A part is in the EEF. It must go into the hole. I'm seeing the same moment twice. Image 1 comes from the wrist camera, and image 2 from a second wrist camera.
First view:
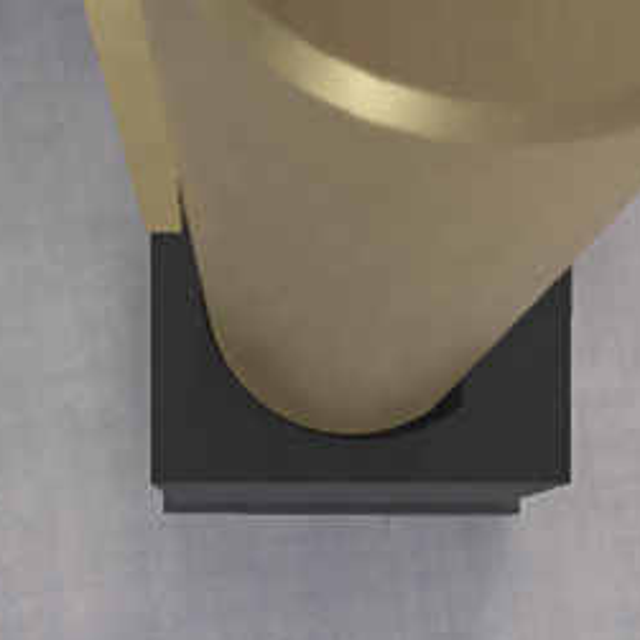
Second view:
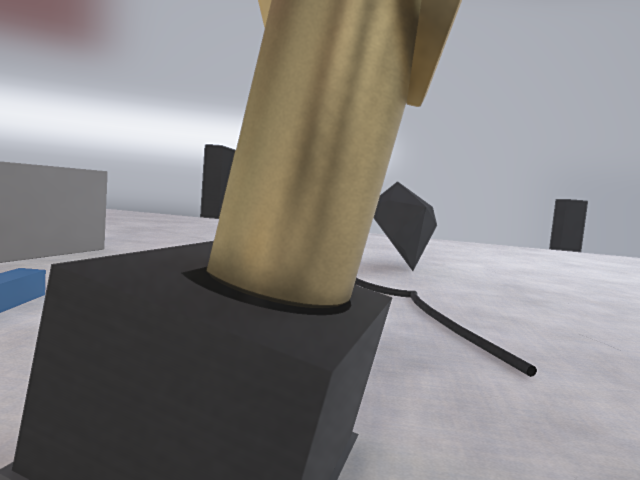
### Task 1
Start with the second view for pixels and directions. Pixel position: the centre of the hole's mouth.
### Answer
(265, 280)
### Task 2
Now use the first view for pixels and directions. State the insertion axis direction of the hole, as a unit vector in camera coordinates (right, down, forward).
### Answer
[0.00, -0.03, 1.00]
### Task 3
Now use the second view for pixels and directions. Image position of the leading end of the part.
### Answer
(274, 280)
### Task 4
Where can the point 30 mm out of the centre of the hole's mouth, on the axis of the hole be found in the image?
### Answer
(299, 152)
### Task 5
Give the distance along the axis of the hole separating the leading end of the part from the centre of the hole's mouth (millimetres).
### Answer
0
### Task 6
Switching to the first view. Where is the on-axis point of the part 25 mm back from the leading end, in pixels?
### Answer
(365, 238)
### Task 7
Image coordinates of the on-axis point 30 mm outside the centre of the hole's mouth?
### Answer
(384, 207)
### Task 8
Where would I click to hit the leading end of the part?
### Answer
(349, 291)
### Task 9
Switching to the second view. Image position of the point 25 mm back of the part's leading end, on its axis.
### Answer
(302, 176)
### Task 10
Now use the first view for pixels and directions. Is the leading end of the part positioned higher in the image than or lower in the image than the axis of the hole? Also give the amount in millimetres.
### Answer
2 mm lower
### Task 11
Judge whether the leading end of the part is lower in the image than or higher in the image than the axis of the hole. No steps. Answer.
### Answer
Lower
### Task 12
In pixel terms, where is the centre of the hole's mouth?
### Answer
(362, 277)
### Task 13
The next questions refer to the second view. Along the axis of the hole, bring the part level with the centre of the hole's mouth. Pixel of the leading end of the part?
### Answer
(274, 281)
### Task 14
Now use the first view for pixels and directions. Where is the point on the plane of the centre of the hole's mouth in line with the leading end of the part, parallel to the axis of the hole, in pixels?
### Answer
(349, 291)
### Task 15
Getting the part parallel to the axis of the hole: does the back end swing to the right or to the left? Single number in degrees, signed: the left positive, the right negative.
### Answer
0
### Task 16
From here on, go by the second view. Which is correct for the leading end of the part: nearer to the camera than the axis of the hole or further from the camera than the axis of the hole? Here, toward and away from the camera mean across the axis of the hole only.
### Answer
Further
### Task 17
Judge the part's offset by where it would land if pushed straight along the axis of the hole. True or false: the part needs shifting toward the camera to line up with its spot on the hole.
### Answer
True
